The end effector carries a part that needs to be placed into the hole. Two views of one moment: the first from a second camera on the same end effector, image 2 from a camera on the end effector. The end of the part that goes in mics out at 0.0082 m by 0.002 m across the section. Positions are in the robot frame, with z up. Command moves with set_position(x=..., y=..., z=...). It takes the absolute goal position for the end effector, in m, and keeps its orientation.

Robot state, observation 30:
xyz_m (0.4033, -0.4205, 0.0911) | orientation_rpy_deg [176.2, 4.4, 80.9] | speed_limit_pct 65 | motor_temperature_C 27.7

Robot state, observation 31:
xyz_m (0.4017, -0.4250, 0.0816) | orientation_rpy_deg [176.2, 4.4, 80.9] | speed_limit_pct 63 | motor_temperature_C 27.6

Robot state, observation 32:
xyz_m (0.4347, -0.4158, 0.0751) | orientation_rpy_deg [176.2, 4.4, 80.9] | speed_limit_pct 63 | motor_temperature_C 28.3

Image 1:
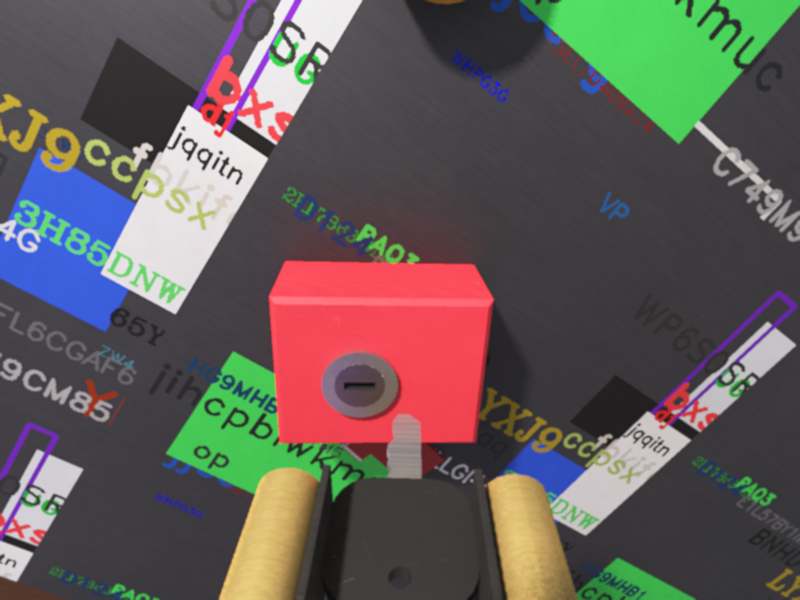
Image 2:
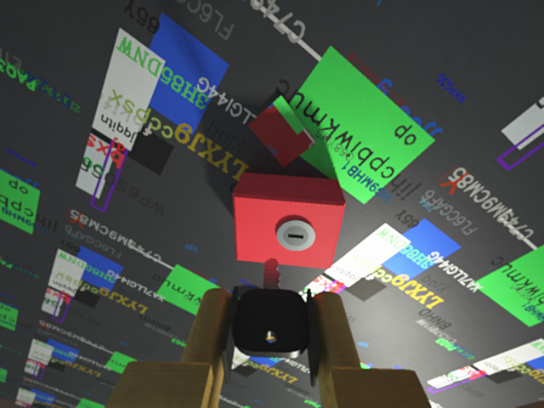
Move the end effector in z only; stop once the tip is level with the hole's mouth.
set_position(x=0.4347, y=-0.4158, z=0.0574)
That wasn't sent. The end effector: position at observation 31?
(0.4017, -0.4250, 0.0816)
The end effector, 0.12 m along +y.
set_position(x=0.4347, y=-0.2958, z=0.0751)
